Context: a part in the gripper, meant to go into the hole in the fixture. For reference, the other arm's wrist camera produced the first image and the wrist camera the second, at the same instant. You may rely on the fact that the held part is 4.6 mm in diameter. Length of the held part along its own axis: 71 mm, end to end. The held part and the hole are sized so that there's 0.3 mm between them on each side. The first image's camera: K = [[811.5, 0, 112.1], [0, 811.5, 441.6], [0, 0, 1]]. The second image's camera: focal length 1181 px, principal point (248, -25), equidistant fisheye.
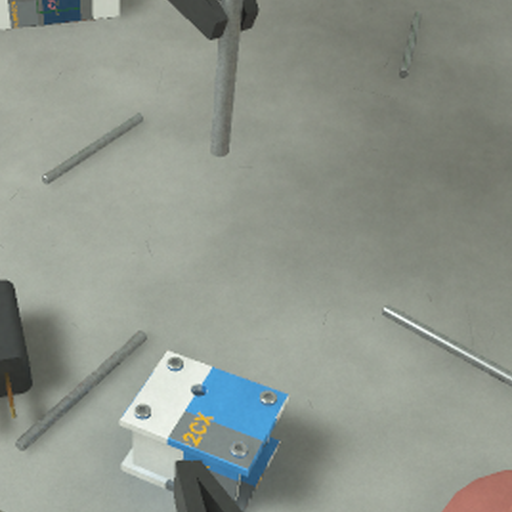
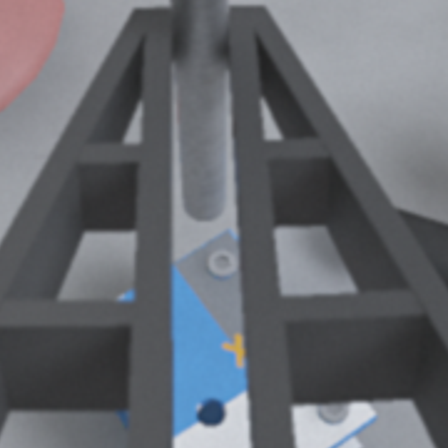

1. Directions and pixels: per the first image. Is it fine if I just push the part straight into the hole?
Yes. It's lined up and straight, so guide it straight in.
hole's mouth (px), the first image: (199, 389)
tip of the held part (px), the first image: (219, 152)
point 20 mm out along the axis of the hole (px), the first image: (202, 346)
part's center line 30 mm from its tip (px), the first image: (229, 27)
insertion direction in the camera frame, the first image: [0.03, 0.62, 0.79]
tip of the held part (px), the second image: (204, 203)
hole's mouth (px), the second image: (210, 412)
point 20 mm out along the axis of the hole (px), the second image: (209, 380)
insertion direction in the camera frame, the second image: [-0.02, 0.59, 0.81]
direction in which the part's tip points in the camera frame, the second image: [-0.02, 0.59, 0.81]
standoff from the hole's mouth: 86.9 mm
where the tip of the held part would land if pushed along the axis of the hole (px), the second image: (211, 411)
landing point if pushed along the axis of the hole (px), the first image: (199, 390)
